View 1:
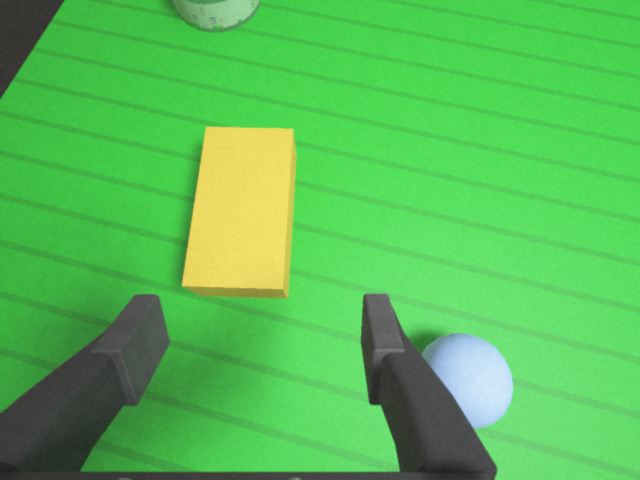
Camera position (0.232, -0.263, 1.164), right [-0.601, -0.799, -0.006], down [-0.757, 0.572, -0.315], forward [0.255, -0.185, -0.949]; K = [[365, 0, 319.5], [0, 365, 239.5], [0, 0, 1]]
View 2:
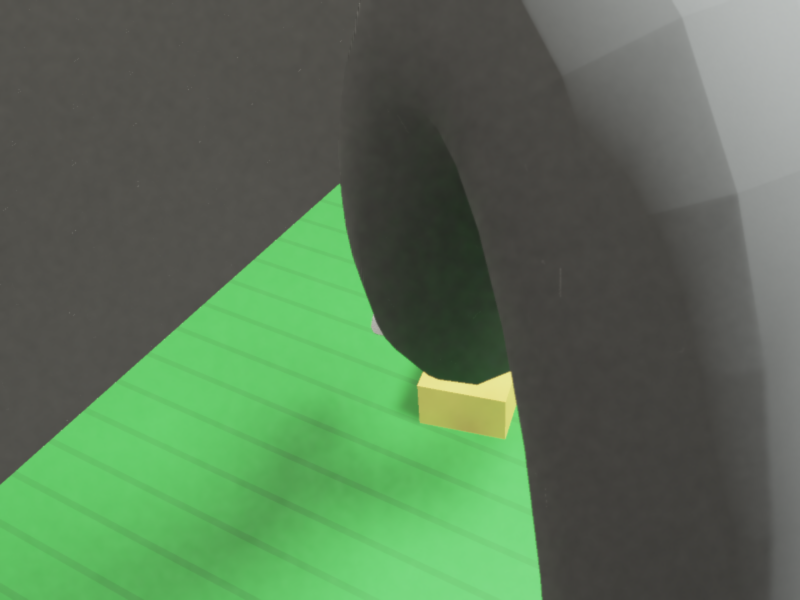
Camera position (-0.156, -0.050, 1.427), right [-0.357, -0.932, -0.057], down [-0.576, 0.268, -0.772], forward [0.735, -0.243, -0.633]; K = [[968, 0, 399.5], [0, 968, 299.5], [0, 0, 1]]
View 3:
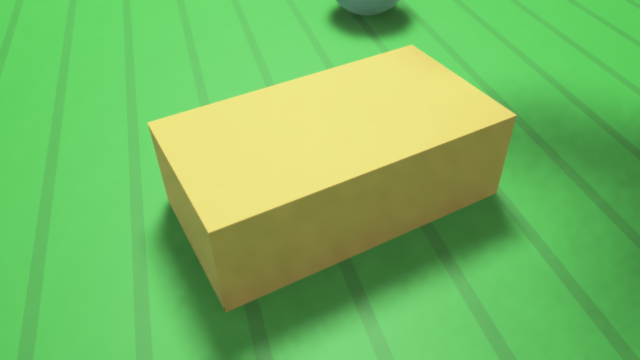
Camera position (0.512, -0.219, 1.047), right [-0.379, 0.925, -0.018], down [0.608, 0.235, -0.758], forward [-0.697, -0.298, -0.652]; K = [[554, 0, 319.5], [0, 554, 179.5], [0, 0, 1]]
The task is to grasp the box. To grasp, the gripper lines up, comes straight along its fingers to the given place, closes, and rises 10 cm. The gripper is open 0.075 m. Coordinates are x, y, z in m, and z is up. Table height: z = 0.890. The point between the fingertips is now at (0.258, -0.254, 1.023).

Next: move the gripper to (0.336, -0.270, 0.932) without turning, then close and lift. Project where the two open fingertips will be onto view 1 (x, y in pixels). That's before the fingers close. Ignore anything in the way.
(182, 226) and (292, 226)

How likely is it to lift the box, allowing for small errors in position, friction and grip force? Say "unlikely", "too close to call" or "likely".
likely

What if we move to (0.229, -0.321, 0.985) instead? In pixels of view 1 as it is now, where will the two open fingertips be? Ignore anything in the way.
(343, 292) and (495, 291)

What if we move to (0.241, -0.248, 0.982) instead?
(207, 366) and (366, 366)
